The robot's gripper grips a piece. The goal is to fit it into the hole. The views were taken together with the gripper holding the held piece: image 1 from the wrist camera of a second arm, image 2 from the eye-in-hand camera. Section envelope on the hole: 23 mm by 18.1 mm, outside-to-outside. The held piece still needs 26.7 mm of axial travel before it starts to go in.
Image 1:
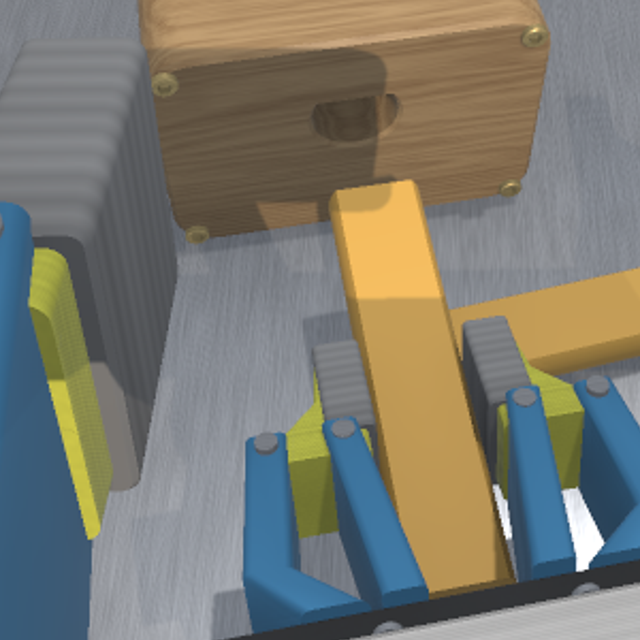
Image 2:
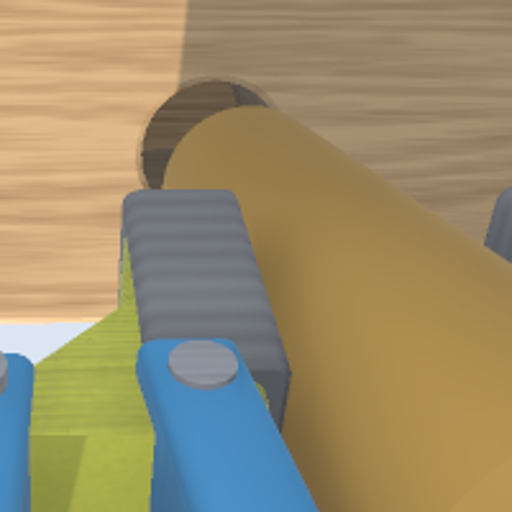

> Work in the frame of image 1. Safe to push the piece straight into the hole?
Yes. It's lined up and straight, so slide it straight in.
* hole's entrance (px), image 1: (355, 117)
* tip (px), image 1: (374, 200)
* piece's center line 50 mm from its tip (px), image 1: (413, 383)
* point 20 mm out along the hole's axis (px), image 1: (369, 178)
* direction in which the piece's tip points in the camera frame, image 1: [-0.18, -0.77, 0.61]
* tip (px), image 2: (245, 189)
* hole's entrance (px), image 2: (213, 154)
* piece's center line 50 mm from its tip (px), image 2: (352, 311)
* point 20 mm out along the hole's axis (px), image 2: (236, 180)
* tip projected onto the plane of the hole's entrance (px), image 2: (213, 153)
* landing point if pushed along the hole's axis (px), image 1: (355, 117)
